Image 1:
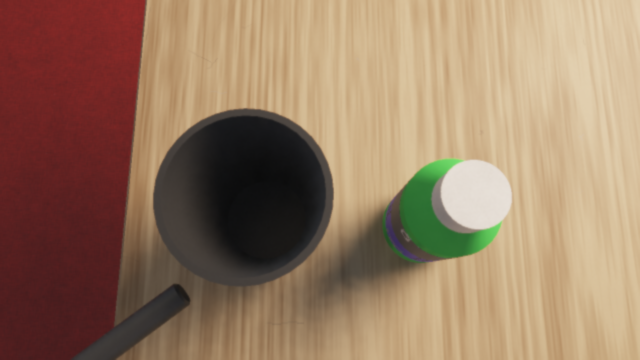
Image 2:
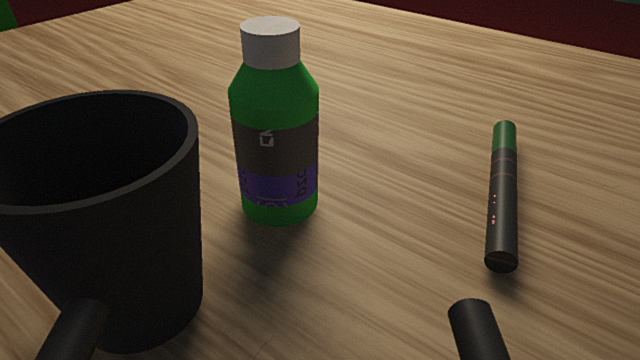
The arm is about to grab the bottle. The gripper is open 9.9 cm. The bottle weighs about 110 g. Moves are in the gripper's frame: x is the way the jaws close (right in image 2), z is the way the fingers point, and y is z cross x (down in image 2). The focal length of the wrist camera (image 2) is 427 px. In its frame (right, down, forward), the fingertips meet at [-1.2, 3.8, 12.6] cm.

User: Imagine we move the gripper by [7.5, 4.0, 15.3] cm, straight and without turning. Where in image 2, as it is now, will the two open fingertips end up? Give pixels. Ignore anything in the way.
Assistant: [339, 143] and [493, 144]

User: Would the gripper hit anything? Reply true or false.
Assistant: true

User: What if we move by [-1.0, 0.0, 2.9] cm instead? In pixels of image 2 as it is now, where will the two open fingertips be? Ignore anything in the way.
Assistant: [113, 237] and [397, 238]

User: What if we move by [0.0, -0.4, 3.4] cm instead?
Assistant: [145, 217] and [425, 219]
